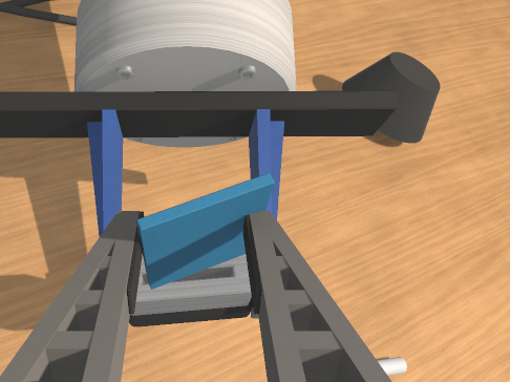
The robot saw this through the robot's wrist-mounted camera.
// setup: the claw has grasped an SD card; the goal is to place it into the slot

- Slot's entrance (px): (188, 274)
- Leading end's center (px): (200, 266)
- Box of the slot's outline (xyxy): [142, 266, 233, 283]
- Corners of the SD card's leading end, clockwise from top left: (147, 281), (247, 244), (250, 252), (151, 290)
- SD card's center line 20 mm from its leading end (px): (203, 230)
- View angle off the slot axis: 18.4 deg
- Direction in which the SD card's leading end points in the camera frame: [-0.02, 0.37, 0.93]
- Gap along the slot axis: 24 mm
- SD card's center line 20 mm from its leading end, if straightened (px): (202, 231)
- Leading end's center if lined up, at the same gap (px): (187, 241)
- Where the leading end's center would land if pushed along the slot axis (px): (198, 296)
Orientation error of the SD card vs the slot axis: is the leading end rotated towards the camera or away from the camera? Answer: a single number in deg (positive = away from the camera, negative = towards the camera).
-0.6
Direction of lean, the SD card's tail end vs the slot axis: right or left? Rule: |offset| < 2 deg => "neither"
neither
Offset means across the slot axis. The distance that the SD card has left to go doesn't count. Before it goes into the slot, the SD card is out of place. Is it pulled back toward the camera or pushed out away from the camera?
Pulled back
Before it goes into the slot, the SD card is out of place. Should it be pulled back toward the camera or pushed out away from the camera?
Pushed out
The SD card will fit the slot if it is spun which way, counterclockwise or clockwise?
clockwise
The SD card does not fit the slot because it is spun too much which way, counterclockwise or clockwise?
counterclockwise
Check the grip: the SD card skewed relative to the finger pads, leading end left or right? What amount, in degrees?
1.4 deg left
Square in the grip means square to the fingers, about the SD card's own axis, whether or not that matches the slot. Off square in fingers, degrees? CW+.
-22.3°
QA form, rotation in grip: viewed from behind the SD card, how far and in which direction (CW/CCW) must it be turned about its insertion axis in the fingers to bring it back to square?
22.3° CW
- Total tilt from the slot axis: 1.1 deg
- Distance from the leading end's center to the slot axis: 7 mm
